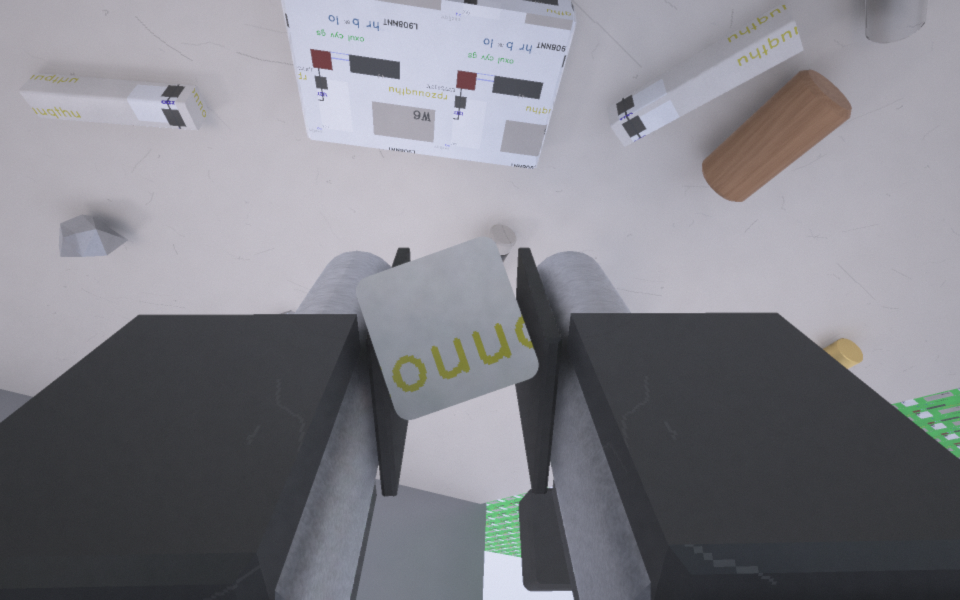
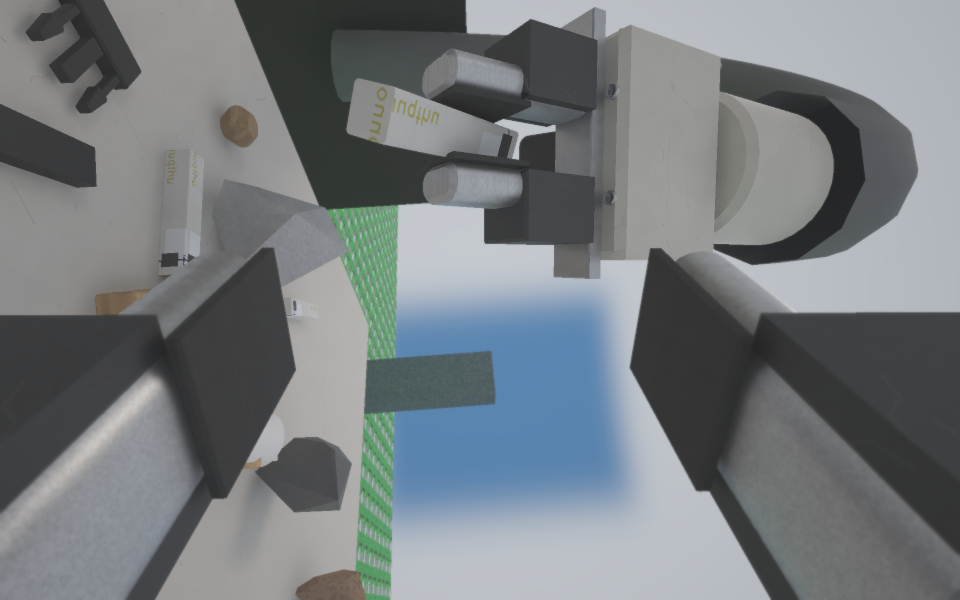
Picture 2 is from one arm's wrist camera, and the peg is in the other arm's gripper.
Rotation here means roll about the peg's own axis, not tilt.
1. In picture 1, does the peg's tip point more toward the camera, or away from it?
away
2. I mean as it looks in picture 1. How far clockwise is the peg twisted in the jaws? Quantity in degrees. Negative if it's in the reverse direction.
-19
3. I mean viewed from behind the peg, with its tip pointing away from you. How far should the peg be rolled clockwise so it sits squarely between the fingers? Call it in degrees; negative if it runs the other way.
19
